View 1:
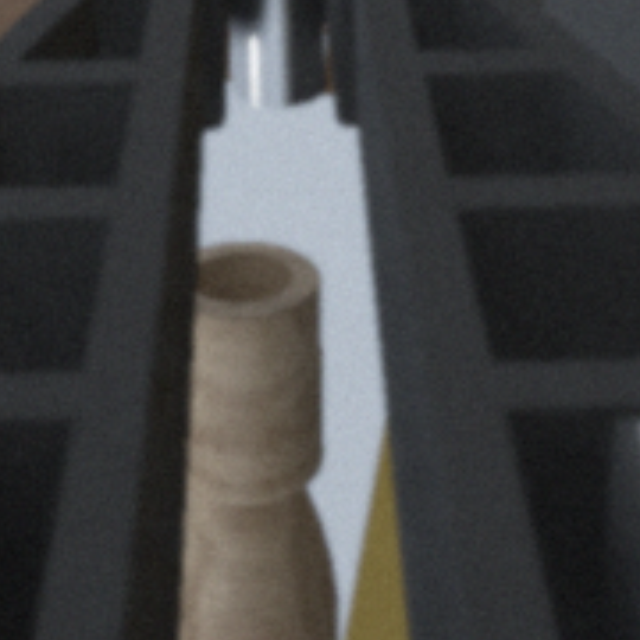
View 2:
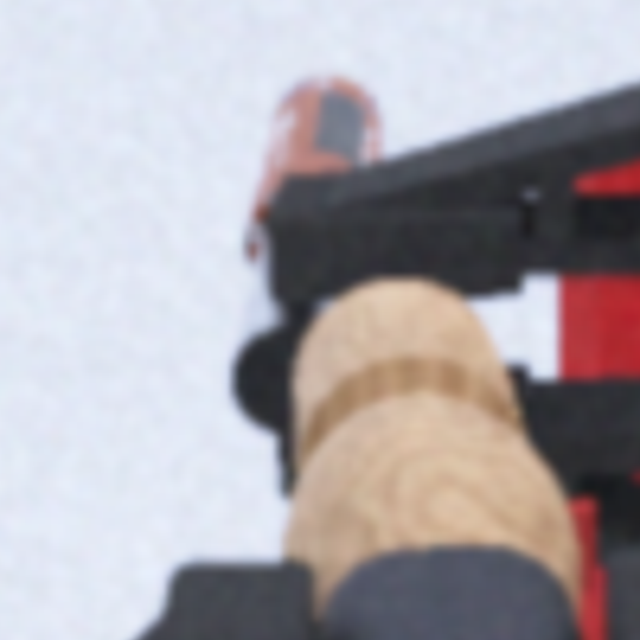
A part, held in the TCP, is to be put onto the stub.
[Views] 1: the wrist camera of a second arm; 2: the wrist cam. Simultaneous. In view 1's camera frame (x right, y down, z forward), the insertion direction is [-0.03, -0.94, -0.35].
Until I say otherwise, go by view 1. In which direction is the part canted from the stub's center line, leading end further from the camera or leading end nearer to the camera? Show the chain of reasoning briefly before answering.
Leading end at (240, 277)
30 mm back along its center line: (249, 523)
If it were straight, that would be at (249, 513)
The difference has a component of 10.1 px nearer to the camera
At about 6.21 px/mm, that's 10.1 / 6.21 = 1.6 mm
Its back end leans asin(1.6 / 30) = 3° that way, so its leading end points further from the camera
So: Further
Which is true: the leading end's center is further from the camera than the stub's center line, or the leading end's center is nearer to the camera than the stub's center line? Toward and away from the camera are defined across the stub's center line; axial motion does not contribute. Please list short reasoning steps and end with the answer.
View 1: leading end at (240, 277), stub at (279, 87)
View 2: leading end at (399, 382), stub at (287, 381)
Let g be the gap along the axis, d the offset away from view 1's camera, and s the offset to the right in view 1
s ≈ -4.7 mm
In view 1 it looks 19.4 mm out along the axis: 0.91 g - 0.42 d - 0.01 s = 19.4
In view 2 it looks 8.9 mm across the axis (right is positive): -0.98 d + 0.19 s = 8.9
Solving: g = 16.7 mm, d = -10.0 mm
So: Nearer
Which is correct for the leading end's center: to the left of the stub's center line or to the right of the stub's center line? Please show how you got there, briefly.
Leading end at (240, 277), stub at (279, 87)
Gap along the axis ≈ 16.8 mm
Pushed straight on, it lands at (235, 131)
Its miss has a component of 45.6 px to the left
Scale that way ≈ 9.73 px/mm
Offset = 45.6 / 9.73 = 4.7 mm
So: Left
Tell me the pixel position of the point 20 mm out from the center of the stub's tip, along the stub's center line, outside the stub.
(284, 252)
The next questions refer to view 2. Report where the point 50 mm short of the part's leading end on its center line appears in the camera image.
(435, 602)
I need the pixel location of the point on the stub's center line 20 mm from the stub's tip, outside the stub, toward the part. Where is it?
(275, 452)
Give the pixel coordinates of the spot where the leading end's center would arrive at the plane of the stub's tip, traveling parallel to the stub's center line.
(401, 326)
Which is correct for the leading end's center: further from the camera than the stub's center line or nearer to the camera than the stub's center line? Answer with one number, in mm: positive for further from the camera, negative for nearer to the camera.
-5.9
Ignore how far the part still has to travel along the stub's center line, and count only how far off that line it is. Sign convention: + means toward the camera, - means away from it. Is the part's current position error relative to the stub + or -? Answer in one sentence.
The error is +.
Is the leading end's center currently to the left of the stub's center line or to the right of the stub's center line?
Right
